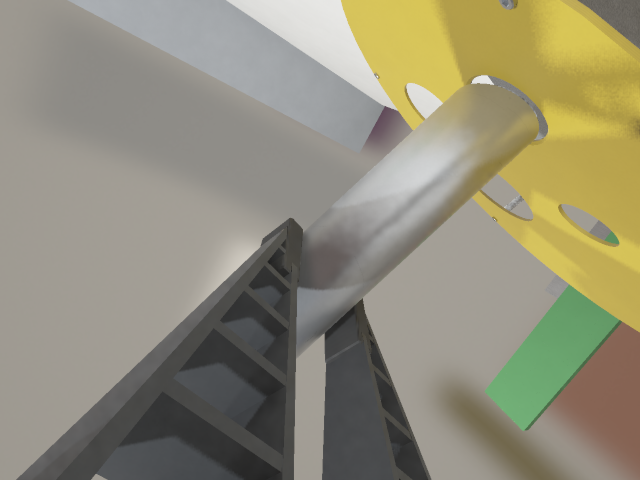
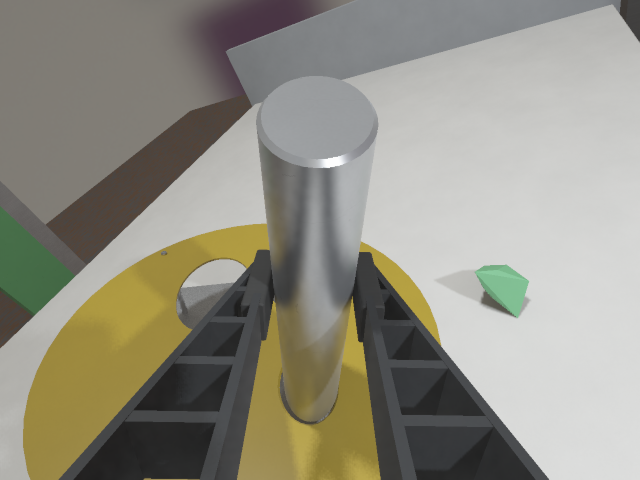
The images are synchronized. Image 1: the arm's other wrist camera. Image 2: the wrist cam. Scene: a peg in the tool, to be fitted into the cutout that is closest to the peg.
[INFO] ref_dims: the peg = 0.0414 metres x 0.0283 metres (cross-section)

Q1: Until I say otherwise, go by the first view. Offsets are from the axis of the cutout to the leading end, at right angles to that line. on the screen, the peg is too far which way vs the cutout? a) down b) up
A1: b

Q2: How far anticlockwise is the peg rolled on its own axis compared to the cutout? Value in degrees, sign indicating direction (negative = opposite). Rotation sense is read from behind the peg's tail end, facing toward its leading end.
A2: -6.8

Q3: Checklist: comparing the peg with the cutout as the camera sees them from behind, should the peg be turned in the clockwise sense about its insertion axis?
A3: No

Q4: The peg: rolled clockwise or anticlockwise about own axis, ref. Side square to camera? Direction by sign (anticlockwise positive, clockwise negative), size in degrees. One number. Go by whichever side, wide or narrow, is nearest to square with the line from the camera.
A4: -25.3

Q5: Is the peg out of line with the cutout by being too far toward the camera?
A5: Yes

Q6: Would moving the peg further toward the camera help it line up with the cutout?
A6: No

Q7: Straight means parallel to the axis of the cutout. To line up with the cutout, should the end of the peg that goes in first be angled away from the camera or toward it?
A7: toward
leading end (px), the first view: (492, 115)
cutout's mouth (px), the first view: (502, 111)
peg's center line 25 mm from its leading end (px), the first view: (440, 162)
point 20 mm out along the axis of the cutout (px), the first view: (457, 150)
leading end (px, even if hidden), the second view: (311, 380)
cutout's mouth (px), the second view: (308, 383)
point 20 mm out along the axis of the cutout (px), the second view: (305, 359)
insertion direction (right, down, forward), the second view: [0.04, 0.81, 0.58]
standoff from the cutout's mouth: 3.8 mm
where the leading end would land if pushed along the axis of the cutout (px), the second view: (311, 384)
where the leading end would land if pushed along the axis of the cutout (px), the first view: (501, 107)

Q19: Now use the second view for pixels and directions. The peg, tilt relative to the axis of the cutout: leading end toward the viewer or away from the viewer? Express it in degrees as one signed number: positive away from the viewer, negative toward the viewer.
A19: 10.9

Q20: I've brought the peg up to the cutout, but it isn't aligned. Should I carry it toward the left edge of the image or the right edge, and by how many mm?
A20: The left edge, 1.9 mm

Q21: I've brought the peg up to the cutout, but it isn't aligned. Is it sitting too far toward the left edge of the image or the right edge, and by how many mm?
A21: The right edge, 1.9 mm
